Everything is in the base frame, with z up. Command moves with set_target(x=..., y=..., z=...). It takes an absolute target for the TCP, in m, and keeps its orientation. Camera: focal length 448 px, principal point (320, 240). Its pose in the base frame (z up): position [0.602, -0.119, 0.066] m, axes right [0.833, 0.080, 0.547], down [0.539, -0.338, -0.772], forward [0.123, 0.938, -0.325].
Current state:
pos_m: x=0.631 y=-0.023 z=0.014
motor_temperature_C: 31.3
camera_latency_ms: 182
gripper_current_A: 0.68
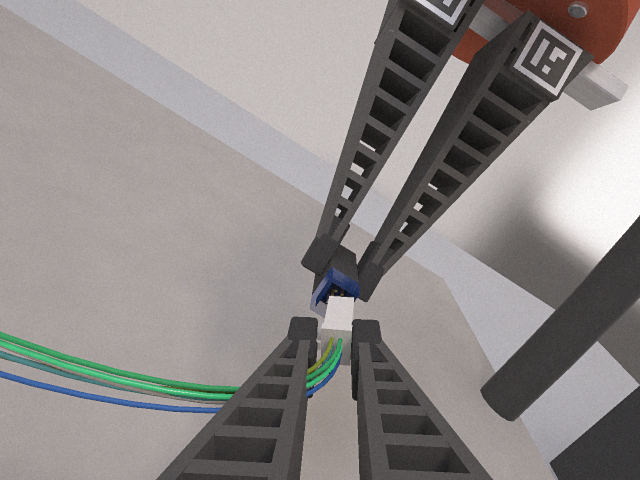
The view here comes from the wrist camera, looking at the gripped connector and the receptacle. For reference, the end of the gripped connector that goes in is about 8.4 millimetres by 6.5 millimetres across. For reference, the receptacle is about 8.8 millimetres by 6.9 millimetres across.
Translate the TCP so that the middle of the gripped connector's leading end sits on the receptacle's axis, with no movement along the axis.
set_target(x=0.629, y=-0.023, z=0.014)
